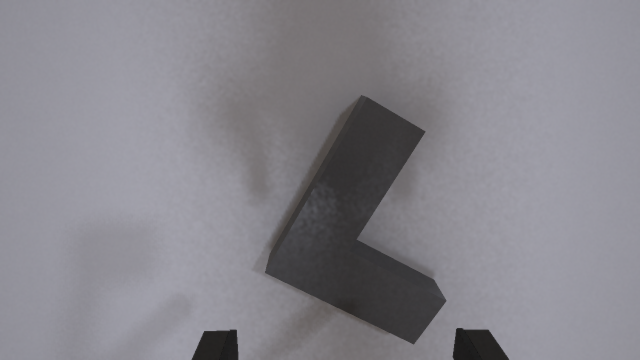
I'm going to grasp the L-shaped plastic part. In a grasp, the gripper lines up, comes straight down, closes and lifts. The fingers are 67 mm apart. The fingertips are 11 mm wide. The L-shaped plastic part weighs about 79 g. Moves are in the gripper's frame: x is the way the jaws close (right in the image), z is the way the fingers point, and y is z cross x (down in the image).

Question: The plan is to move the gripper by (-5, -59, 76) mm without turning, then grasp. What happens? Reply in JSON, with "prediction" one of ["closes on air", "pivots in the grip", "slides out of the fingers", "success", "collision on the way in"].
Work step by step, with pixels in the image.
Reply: Open fingertips: (253, 123) and (395, 123)
Their height above the table: 4 mm
Way in: a finger hits the L-shaped plastic part at (406, 139).
Answer: {"prediction": "collision on the way in"}
